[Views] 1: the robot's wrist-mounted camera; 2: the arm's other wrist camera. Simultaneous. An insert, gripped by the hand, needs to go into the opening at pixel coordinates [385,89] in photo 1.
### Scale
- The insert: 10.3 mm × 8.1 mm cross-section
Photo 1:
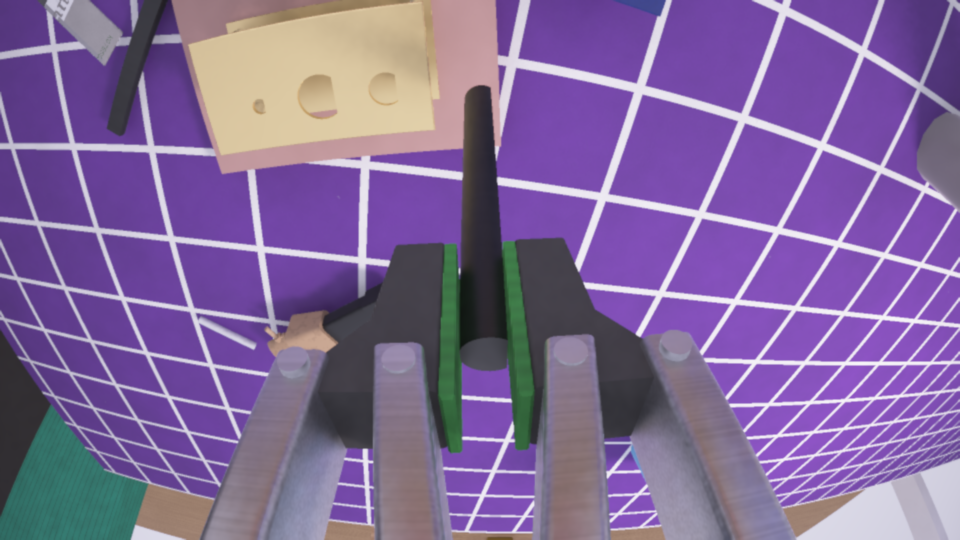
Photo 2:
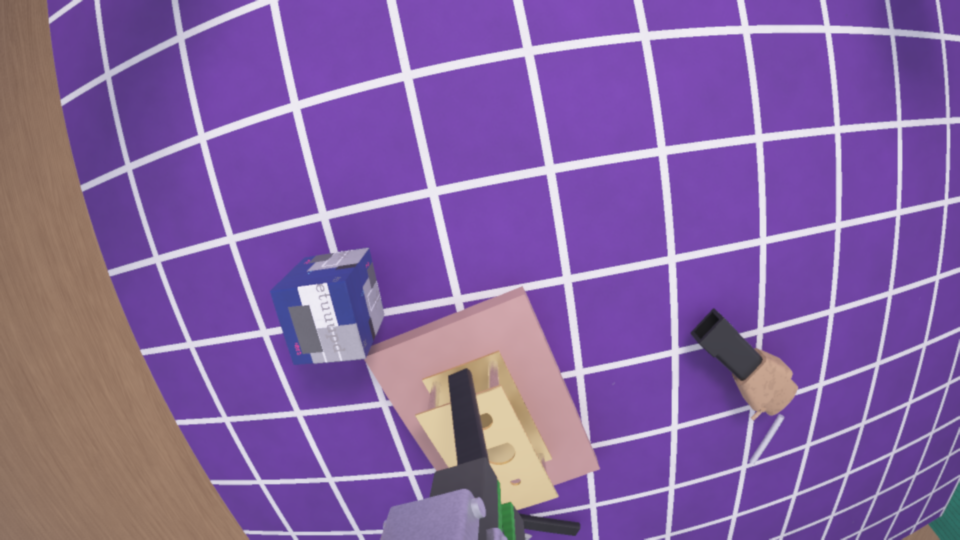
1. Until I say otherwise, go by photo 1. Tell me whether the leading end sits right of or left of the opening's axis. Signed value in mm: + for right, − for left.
29.5
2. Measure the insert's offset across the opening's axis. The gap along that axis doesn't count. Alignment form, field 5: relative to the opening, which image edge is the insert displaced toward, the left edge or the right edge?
Right edge
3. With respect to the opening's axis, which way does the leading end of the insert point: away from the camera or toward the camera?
Toward
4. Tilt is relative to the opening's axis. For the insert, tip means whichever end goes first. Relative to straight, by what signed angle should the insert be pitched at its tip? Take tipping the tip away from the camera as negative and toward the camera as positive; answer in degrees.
-7°
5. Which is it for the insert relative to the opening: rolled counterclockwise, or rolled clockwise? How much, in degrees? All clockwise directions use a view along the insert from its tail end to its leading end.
Clockwise, 1°
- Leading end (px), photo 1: [481, 100]
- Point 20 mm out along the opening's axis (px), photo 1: [375, 112]
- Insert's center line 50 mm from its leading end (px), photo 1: [484, 204]
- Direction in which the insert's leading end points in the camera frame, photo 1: [-0.01, -0.73, 0.68]
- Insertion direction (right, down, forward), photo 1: [-0.03, -0.64, 0.76]
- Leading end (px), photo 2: [460, 377]
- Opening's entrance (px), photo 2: [480, 421]
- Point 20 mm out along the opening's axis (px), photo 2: [480, 449]
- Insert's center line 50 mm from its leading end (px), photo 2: [471, 453]
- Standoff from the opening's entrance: 6.9 mm
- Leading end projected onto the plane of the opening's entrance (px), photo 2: [460, 368]
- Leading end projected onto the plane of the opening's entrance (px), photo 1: [480, 92]
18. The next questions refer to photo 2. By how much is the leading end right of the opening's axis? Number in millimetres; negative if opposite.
-9.7
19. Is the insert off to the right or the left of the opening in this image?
The left
